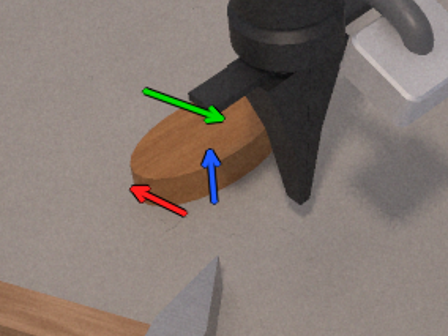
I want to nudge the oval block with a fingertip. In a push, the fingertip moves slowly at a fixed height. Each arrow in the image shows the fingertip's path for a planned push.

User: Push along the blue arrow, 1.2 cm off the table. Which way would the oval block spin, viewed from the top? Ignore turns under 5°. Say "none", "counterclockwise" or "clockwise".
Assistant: none

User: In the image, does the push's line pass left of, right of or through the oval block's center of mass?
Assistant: Through it

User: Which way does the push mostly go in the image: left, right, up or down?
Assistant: up

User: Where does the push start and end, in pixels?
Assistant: From (214, 201) to (210, 152)
